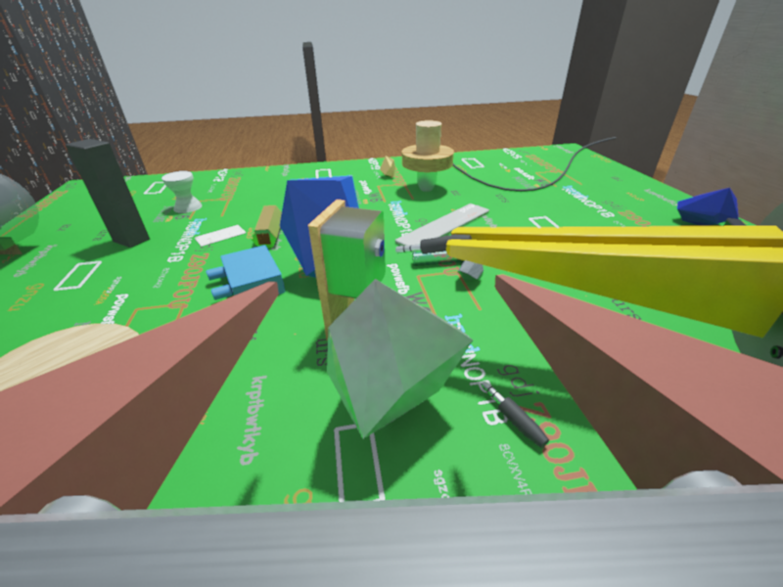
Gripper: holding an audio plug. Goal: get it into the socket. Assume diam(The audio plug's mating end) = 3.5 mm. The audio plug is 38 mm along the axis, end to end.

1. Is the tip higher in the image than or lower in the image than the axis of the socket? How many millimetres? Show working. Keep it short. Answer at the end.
Tip at [396, 250], socket at [381, 248]
Gap along the axis ≈ 7.8 mm
Pushed straight in, it lands at [381, 248]
Its miss has a component of 0.0 px down in the image
Scale that way ≈ 1.99 px/mm
Offset = 0.0 / 1.99 = 0.0 mm
=> 0.0 mm
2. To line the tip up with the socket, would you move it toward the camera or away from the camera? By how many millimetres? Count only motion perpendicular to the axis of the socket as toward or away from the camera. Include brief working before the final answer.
Tip at [396, 250], socket at [381, 248]
Gap along the axis ≈ 7.8 mm
Pushed straight in, it lands at [381, 248]
Its miss has a component of 0.0 px toward the camera
Scale that way ≈ 0.59 px/mm
Offset = 0.0 / 0.59 = 0.0 mm
=> 0.0 mm
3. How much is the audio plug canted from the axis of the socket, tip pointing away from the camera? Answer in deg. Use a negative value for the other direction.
+10
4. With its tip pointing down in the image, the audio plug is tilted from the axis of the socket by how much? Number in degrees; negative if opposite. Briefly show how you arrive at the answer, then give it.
Tip at [396, 250]
20 mm back along its center line: [434, 245]
If it were straight, that would be at [435, 255]
The difference has a component of 9.9 px up in the image
At about 2.09 px/mm, that's 9.9 / 2.09 = 4.7 mm
Its tail end leans asin(4.7 / 20) = 14° that way, so its tip points down in the image
=> +14
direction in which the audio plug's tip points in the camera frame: [-0.90, 0.07, 0.44]
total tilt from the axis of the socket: 17°
